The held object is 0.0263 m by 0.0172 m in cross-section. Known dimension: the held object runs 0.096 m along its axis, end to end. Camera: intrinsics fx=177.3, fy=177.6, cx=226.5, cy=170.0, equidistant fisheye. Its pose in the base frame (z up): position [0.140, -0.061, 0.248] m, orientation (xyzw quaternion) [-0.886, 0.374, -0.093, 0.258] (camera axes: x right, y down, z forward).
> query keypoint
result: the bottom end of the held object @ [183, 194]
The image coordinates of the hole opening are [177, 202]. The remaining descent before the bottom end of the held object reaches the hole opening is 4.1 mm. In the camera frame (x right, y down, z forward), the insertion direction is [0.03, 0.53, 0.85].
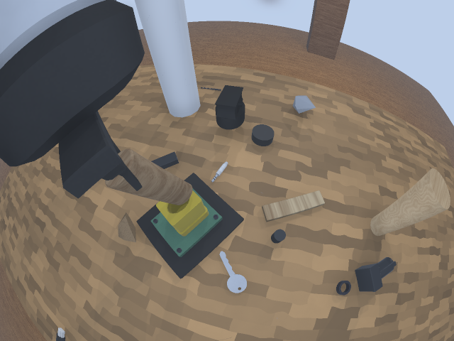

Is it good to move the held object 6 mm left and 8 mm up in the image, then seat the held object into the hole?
No. That move goes the wrong way. Tilt the held object's tail end 8 degrees right and 16 degrees up in the image, pivoting on its tip. Shift the held object 6 mm left and 8 mm down in the image. Then slide it straight in.

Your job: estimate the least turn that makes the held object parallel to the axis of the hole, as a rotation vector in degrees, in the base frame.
[-5, 17, 0]

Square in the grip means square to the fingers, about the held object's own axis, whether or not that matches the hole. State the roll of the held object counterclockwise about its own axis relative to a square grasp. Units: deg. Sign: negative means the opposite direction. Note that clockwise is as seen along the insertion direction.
+2

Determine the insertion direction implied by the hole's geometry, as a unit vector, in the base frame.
[0.00, 0.00, -1.00]

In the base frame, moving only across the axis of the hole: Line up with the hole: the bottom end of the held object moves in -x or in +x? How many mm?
-x, 9 mm

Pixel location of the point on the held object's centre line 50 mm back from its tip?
[157, 184]

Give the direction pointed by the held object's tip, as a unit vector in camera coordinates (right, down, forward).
[0.17, 0.27, 0.95]

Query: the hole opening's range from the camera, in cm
18.6 cm

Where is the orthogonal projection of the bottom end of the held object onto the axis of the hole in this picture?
[176, 201]
